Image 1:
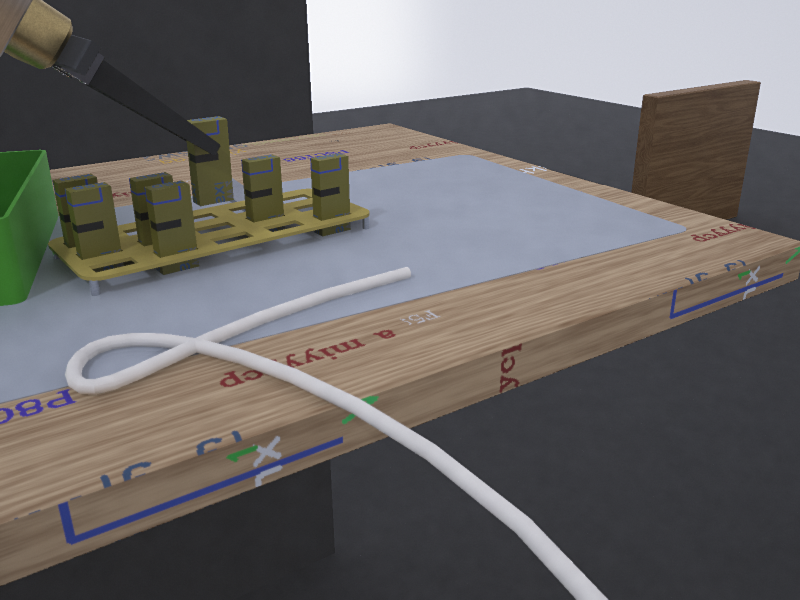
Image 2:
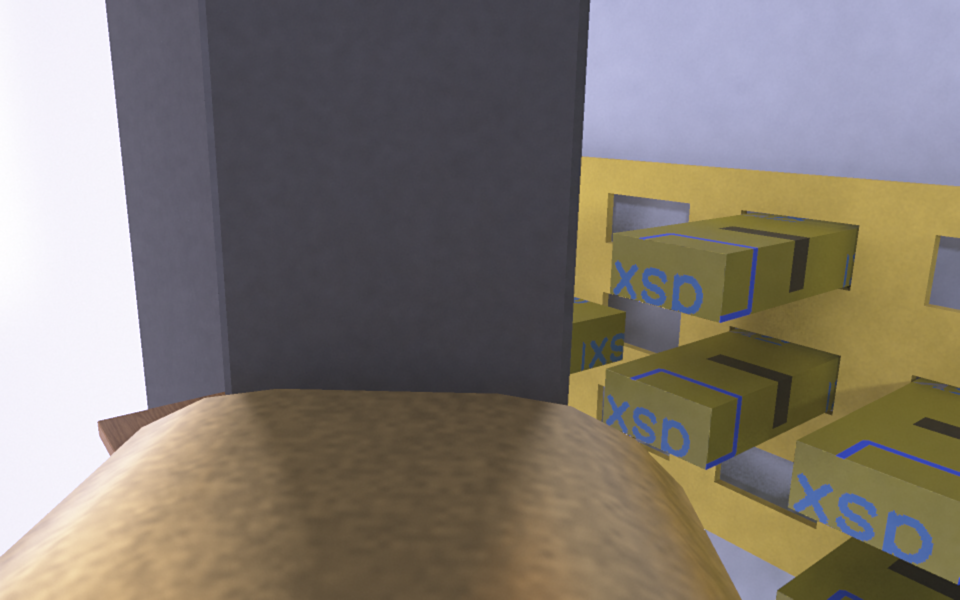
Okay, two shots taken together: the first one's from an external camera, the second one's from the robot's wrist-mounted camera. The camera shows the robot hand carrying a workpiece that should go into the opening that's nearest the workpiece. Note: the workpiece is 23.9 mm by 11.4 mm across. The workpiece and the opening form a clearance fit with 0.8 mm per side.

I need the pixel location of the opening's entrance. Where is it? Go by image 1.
(214, 227)
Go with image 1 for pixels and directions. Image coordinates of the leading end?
(213, 201)
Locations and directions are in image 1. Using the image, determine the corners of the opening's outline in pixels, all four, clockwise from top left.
(193, 229), (227, 221), (236, 226), (201, 234)
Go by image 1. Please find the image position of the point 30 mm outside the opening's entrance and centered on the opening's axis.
(209, 184)
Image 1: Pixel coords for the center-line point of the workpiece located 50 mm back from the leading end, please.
(206, 125)
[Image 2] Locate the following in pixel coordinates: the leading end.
(586, 323)
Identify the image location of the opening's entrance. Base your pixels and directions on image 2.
(638, 326)
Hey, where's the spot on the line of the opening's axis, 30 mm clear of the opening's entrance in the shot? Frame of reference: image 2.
(553, 348)
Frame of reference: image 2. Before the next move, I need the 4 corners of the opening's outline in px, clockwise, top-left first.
(602, 291), (681, 312), (677, 363), (600, 338)
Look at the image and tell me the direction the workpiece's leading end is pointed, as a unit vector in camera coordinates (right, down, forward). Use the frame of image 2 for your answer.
[0.79, -0.13, 0.59]
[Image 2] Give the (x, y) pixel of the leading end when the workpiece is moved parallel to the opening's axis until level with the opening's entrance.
(641, 310)
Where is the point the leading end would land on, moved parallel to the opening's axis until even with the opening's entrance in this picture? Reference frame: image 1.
(216, 229)
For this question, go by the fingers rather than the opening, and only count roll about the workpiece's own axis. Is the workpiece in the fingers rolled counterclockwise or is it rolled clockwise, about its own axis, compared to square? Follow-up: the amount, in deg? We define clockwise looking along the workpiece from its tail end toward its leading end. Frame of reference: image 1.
0.0 degrees
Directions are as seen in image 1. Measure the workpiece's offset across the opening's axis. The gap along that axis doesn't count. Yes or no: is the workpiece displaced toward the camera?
Yes
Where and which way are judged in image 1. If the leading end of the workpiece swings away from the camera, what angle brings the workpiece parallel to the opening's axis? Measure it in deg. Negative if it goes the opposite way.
-0.8
